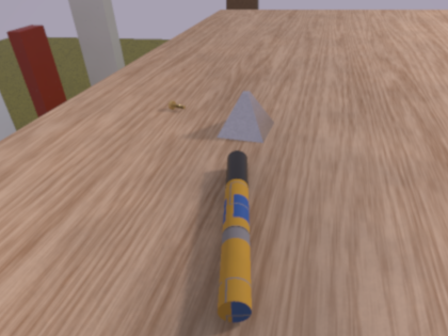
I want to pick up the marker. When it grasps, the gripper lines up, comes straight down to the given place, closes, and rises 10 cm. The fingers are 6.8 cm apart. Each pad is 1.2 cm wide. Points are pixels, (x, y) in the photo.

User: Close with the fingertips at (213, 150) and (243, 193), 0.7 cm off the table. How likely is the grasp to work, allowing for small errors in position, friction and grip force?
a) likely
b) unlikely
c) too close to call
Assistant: b
